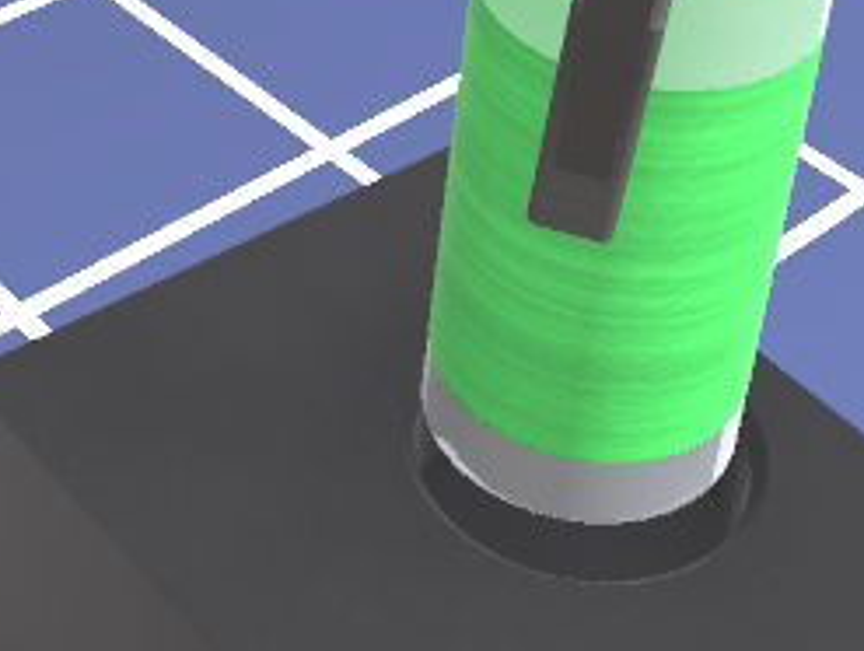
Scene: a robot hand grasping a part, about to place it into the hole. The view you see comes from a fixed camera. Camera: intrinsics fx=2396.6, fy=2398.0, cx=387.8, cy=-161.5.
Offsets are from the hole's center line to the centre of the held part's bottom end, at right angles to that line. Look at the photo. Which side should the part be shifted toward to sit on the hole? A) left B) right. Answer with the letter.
B
